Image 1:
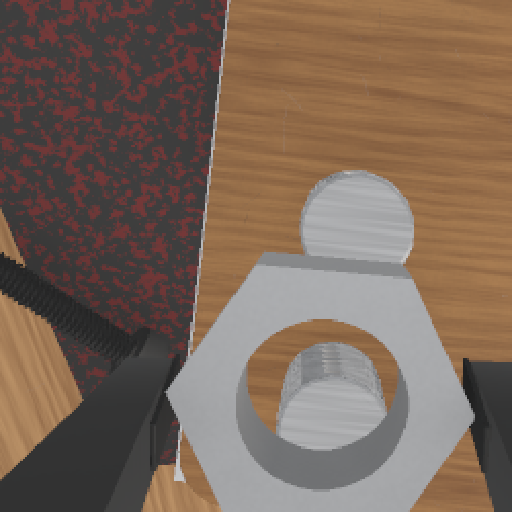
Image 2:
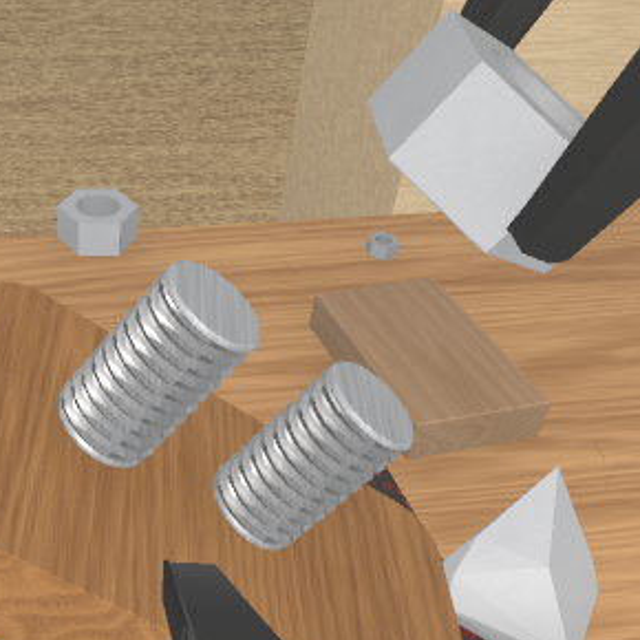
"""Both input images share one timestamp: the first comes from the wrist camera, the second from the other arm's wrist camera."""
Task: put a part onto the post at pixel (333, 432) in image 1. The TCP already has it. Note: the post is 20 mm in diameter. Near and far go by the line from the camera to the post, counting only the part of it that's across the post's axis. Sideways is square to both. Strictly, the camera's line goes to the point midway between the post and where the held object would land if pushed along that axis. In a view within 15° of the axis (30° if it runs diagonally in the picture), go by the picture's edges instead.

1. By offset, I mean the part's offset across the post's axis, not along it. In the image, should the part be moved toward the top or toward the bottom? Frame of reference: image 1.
Bottom
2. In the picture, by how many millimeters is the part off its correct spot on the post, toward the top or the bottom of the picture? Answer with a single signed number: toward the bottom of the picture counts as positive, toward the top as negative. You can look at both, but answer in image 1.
-17.6 mm
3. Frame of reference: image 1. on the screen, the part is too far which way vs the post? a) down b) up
b
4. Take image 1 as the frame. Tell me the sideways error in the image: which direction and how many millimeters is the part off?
Left, 1.5 mm
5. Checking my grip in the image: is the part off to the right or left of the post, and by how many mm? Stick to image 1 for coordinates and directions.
Left, 1.5 mm
